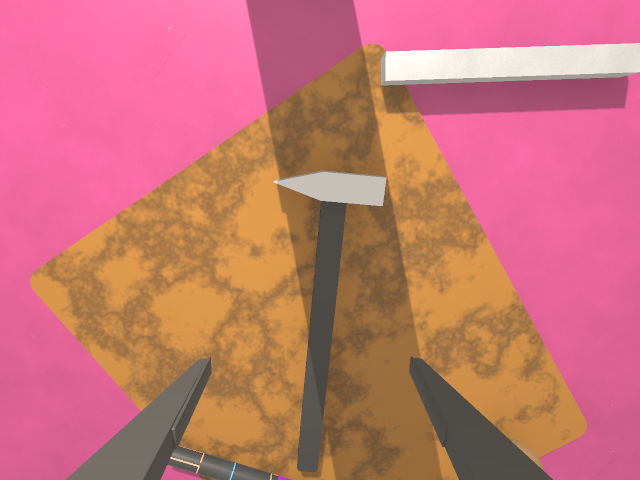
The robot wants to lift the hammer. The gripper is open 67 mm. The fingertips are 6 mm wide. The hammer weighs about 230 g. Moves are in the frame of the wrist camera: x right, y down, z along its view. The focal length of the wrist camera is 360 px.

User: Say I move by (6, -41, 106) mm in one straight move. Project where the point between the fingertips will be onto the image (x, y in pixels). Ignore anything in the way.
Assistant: (324, 242)

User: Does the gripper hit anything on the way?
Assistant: No

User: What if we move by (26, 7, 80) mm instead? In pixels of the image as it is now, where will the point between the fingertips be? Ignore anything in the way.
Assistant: (361, 328)

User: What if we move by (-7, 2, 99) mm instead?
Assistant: (303, 311)
